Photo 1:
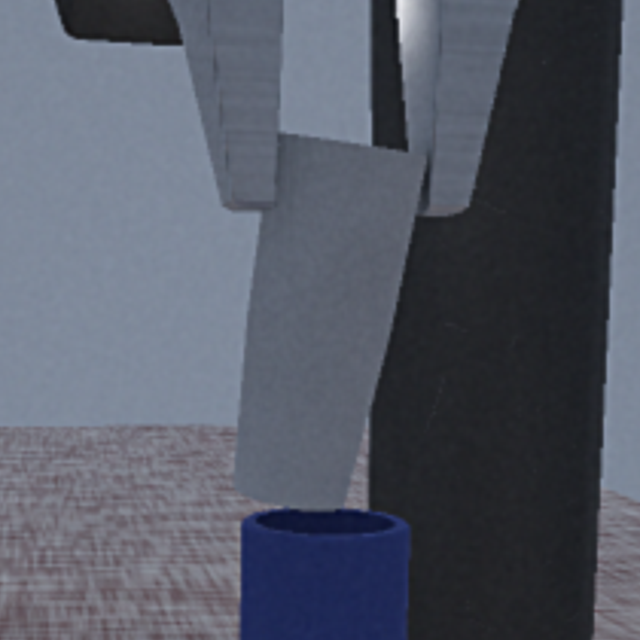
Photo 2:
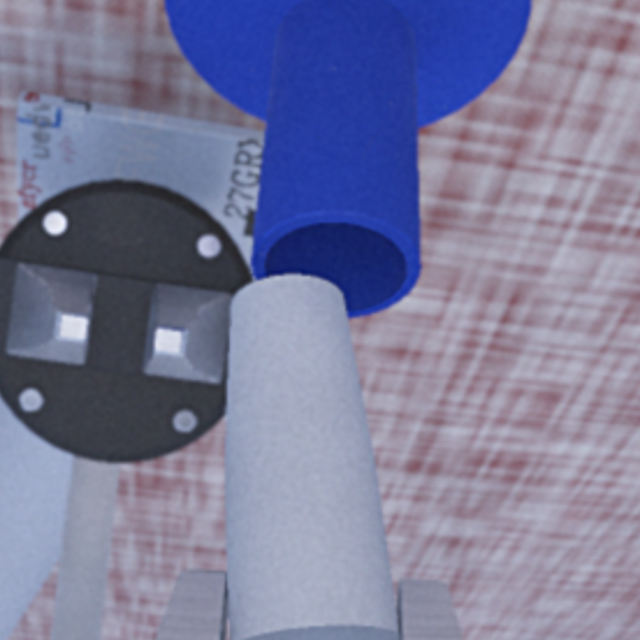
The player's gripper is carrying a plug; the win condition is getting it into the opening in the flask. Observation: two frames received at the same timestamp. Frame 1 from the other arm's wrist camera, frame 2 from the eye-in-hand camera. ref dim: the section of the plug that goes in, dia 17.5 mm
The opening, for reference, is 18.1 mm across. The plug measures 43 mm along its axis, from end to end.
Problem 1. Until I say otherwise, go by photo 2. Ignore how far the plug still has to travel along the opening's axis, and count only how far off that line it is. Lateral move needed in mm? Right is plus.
5.8 mm
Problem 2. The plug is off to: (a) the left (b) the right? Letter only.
a
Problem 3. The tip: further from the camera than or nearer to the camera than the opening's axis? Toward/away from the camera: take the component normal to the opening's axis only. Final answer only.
further
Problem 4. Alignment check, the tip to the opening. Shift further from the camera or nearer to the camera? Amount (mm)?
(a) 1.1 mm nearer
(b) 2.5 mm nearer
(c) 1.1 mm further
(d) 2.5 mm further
b
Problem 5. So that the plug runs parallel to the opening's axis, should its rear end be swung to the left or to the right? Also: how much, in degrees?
7 degrees left
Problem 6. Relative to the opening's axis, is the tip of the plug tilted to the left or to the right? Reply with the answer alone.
left
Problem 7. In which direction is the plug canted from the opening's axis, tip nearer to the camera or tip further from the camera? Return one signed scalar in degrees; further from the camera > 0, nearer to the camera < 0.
-7
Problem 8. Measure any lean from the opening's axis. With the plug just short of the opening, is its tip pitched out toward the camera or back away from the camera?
Out toward the camera
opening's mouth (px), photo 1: (325, 521)
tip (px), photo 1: (288, 494)
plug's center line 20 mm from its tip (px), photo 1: (316, 337)
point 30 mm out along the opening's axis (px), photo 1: (330, 286)
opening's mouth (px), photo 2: (335, 269)
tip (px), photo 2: (287, 305)
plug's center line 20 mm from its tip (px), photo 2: (298, 452)
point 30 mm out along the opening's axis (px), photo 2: (328, 480)
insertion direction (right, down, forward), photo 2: [0.00, -0.76, 0.65]
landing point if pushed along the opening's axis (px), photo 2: (289, 279)
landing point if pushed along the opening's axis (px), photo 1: (287, 526)
